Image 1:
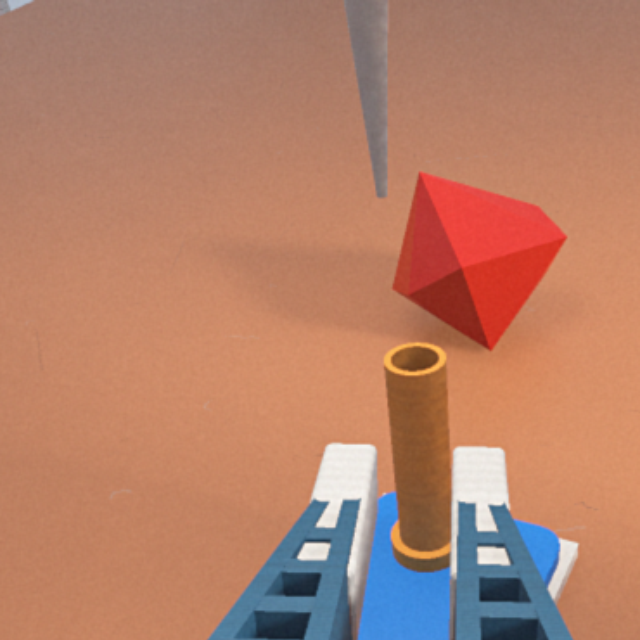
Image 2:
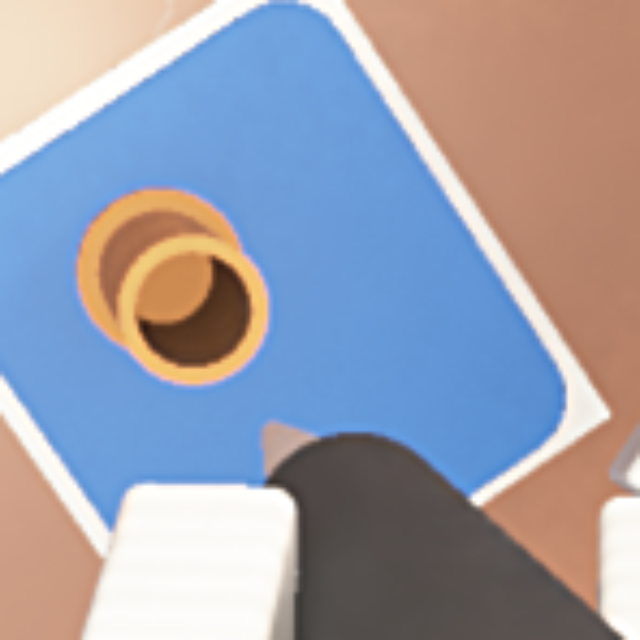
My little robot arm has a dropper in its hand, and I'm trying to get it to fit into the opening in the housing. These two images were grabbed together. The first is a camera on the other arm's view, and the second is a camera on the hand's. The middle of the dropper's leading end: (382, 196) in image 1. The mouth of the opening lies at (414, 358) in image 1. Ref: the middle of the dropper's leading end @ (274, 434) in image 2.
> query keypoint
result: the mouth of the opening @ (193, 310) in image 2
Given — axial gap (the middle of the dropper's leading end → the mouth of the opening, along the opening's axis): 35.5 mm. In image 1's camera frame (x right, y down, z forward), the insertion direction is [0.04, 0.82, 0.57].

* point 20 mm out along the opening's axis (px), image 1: (408, 265)
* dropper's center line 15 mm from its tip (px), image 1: (374, 104)
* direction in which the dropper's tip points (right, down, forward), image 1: [0.04, 0.82, 0.57]
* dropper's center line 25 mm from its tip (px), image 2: (312, 482)
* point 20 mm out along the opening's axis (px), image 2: (211, 331)
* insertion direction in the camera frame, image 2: [-0.18, -0.11, 0.98]
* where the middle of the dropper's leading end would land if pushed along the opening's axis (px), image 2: (233, 382)
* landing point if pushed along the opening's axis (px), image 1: (396, 375)

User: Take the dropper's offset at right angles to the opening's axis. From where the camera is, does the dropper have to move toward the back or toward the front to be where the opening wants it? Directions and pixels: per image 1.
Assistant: back

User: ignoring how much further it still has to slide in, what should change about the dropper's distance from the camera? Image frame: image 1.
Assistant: make it farther
